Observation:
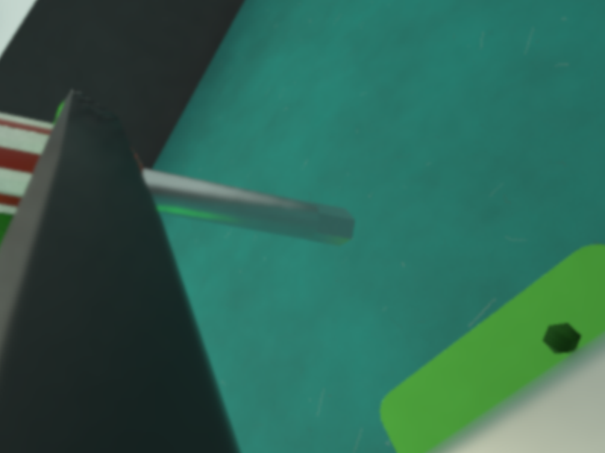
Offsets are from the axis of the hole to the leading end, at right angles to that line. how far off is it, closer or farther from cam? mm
farther, 1.6 mm

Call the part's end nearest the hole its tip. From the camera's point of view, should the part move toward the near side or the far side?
Toward the near side.

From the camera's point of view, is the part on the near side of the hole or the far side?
The far side.

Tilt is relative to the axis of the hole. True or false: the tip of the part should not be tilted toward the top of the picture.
True

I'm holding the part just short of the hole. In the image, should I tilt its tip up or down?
Down

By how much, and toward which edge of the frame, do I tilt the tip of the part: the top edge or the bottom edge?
19.5° toward the bottom edge

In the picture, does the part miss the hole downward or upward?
It misses downward in the picture.
